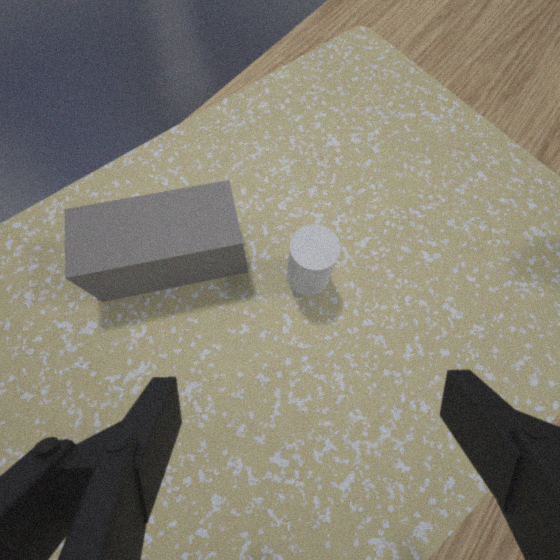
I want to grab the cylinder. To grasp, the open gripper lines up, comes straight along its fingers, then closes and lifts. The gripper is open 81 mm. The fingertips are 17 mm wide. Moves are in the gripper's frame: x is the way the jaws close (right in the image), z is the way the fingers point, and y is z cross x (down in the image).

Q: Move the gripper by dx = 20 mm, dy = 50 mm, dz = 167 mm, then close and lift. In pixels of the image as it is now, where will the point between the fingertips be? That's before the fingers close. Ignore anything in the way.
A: (312, 314)

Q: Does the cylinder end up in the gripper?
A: No.
